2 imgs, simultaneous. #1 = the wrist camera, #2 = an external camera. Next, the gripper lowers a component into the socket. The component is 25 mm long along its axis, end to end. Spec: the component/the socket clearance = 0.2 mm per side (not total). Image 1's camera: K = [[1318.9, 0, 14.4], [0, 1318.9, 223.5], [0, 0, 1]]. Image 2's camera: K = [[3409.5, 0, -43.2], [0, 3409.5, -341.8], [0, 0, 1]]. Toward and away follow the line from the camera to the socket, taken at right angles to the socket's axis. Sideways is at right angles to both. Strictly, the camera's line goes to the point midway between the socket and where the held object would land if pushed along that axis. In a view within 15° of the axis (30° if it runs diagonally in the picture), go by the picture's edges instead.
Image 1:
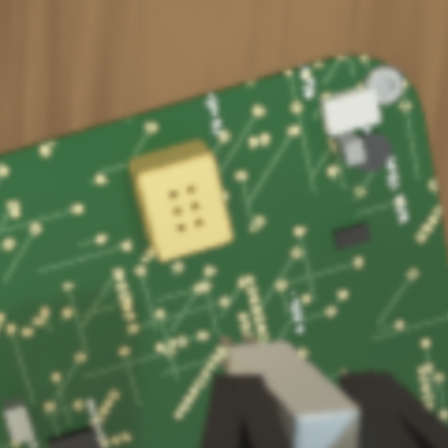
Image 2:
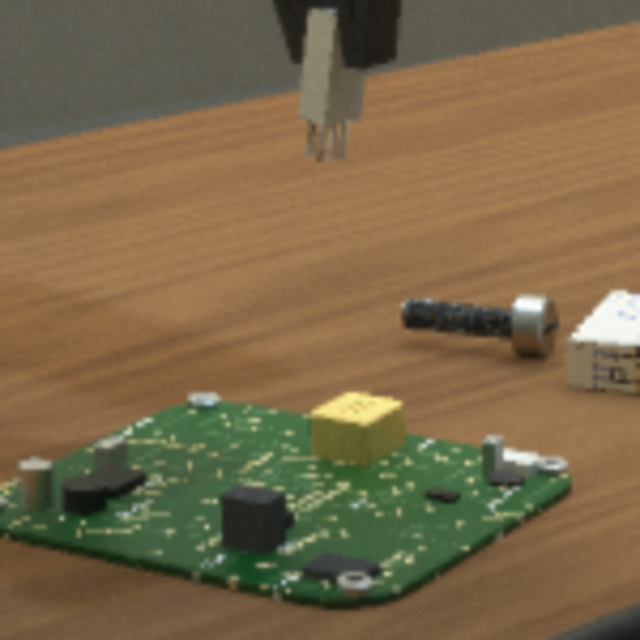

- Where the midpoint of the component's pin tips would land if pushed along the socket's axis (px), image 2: (329, 404)
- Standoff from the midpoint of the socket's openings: 42 mm
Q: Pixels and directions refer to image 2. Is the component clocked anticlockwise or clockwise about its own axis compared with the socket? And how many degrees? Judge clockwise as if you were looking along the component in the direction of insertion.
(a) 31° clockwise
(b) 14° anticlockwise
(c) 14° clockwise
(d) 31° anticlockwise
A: c
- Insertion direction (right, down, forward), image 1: [-0.09, -0.34, 0.94]
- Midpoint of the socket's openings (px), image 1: (186, 209)
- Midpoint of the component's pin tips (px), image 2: (325, 158)
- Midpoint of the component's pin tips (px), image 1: (234, 359)
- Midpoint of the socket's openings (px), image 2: (357, 406)
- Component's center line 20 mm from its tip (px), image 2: (337, 40)
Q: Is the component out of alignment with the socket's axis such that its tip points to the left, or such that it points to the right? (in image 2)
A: Left
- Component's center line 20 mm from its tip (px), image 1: (306, 435)
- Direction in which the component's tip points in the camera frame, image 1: [-0.19, -0.26, 0.95]
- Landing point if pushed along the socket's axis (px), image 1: (159, 228)
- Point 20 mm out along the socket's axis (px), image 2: (355, 288)
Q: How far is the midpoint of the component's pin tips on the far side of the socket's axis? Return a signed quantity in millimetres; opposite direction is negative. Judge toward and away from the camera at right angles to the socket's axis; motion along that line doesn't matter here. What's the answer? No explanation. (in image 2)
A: 1
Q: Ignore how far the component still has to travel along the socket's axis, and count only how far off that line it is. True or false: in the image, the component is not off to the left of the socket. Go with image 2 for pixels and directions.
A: False
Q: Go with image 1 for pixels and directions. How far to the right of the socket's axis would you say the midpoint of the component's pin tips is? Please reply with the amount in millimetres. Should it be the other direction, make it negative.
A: -5
